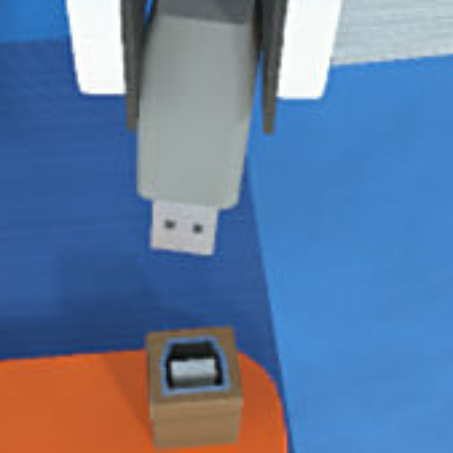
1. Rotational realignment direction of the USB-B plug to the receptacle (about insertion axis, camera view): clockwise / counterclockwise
counterclockwise
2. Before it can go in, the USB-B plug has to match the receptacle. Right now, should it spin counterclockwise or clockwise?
counterclockwise
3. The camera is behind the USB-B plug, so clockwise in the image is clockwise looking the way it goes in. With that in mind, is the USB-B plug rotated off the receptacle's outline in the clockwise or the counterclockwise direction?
It's rotated off in the clockwise direction.
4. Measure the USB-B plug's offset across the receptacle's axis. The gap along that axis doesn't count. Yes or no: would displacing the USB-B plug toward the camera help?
Yes
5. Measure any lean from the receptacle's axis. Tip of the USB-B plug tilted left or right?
Left
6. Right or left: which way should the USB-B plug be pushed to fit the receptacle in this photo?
It should be pushed to the right.
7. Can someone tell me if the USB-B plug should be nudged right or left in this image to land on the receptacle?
It should be nudged right.
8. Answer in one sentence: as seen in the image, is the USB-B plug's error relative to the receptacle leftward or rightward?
Its error is leftward.
